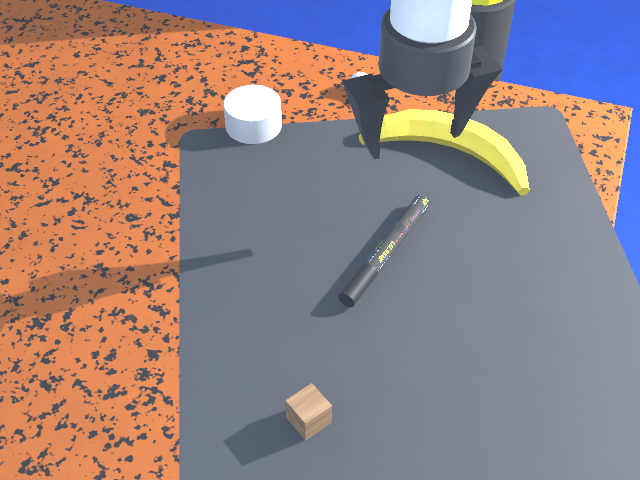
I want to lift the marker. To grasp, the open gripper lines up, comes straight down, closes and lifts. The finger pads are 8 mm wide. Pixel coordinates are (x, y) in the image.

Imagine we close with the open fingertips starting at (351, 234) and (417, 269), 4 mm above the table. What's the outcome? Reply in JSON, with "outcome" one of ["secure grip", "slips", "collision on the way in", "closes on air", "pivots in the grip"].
{"outcome": "secure grip"}
